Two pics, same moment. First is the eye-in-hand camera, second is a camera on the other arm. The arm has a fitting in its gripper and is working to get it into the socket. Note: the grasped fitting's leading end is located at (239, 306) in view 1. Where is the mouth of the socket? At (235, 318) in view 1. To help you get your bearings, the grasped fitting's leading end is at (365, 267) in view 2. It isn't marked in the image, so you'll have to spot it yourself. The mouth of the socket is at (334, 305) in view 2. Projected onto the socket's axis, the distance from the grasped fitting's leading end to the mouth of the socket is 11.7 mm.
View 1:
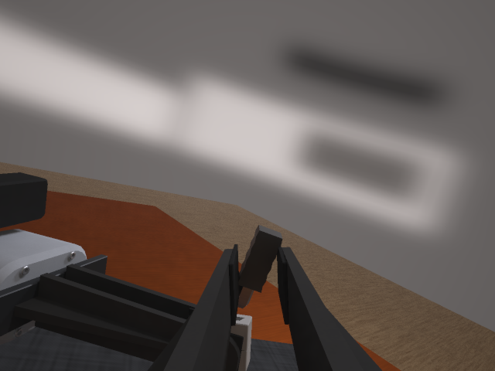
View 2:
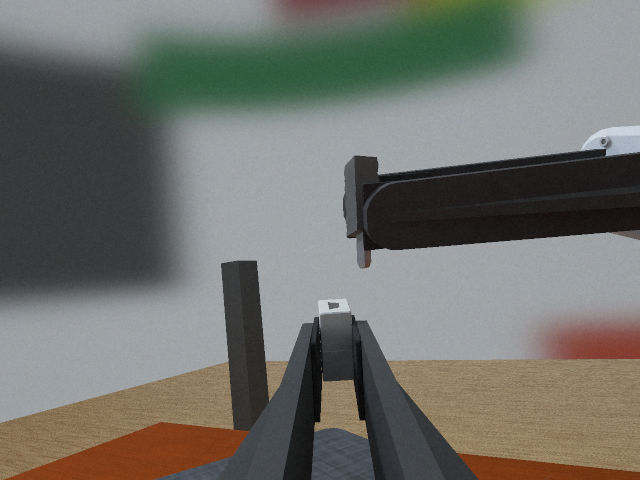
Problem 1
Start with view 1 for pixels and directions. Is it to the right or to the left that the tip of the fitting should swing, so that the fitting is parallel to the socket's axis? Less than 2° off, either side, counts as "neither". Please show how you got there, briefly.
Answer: Tip at (239, 306)
30 mm back along its center line: (262, 249)
If it were straight, that would be at (242, 243)
The difference has a component of 20.1 px to the right
At about 2.17 px/mm, that's 20.1 / 2.17 = 9.3 mm
Its back end leans asin(9.3 / 30) = 18° that way, so its tip points to the left
Answer: right

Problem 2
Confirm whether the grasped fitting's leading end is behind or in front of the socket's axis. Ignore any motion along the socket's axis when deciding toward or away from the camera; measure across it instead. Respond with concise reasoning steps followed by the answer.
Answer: View 1: tip at (239, 306), socket at (235, 318)
View 2: tip at (365, 267), socket at (334, 305)
Let g be the gap along the axis, d the offset away from view 1's camera, and s the offset to the right in view 1
s ≈ 1.8 mm
In view 1 it looks 5.2 mm out along the axis: 0.9 g + 0.43 d = 5.2
In view 2 it looks 11.6 mm across the axis (right is positive): -0.96 d - 0.27 s = 11.6
Solving: g = 11.8 mm, d = -12.6 mm
Answer: in front

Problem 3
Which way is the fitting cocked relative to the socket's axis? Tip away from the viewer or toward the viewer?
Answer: away
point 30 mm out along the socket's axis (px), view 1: (238, 260)
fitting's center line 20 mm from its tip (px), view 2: (362, 212)
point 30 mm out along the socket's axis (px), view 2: (329, 219)
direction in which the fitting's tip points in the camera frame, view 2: [0.03, 0.98, -0.18]
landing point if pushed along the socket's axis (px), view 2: (366, 299)
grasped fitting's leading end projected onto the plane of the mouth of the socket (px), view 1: (238, 330)

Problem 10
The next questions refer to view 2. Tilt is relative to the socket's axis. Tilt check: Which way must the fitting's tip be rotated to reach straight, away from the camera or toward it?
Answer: The tip must be rotated 19° away from the camera.

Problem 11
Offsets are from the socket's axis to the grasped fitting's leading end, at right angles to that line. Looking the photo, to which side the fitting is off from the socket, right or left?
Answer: Right

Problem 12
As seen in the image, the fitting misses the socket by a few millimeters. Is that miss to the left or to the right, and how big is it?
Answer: To the right, 11.4 mm
